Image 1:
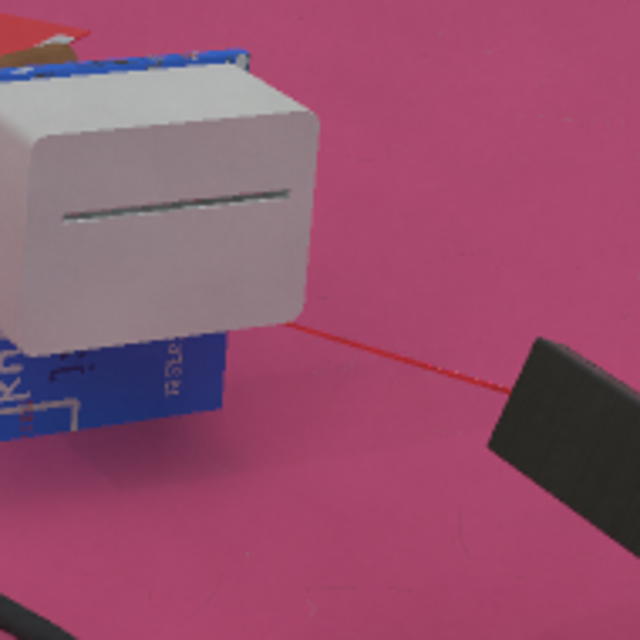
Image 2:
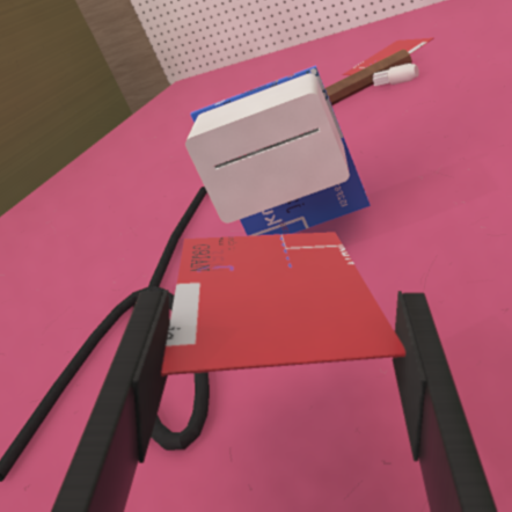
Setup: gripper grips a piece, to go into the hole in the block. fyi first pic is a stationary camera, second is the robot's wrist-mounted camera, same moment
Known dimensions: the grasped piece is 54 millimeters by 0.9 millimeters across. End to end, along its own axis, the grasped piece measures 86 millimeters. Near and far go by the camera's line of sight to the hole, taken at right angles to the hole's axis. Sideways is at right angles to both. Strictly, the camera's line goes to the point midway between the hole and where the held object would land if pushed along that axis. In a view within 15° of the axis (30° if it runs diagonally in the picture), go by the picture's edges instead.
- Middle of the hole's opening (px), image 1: (179, 205)
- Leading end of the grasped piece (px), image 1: (384, 352)
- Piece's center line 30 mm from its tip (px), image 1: (495, 387)
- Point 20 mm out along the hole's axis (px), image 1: (224, 237)
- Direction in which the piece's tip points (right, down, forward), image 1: [-0.62, -0.15, 0.77]
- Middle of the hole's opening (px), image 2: (266, 148)
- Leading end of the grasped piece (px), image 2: (261, 236)
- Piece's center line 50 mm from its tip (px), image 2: (273, 295)
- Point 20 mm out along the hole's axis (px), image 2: (264, 165)
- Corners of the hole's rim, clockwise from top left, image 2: (216, 165), (316, 128), (317, 131), (217, 168)
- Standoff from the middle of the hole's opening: 81.8 mm
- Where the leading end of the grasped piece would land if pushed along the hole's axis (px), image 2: (270, 149)
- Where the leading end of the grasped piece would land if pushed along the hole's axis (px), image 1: (185, 210)

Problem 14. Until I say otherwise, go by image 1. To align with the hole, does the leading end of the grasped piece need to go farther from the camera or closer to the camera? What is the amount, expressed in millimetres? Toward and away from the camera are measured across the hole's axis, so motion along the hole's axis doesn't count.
Closer, 2.0 mm

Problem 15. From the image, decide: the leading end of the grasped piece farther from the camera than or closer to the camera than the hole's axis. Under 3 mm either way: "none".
none

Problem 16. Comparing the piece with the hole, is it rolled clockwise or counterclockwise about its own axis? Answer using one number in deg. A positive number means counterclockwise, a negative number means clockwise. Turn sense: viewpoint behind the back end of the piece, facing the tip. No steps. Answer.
-22

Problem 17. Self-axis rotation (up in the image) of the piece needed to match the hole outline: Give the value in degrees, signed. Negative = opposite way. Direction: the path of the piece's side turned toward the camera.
-22

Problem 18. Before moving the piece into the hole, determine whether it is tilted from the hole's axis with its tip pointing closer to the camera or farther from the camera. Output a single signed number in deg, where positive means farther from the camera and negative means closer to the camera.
-4

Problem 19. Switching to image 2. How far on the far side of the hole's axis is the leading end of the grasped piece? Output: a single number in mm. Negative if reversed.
0.3

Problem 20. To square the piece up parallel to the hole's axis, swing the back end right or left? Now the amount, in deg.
Left, 6 degrees

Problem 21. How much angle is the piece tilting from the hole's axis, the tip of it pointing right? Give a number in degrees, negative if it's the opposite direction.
-6
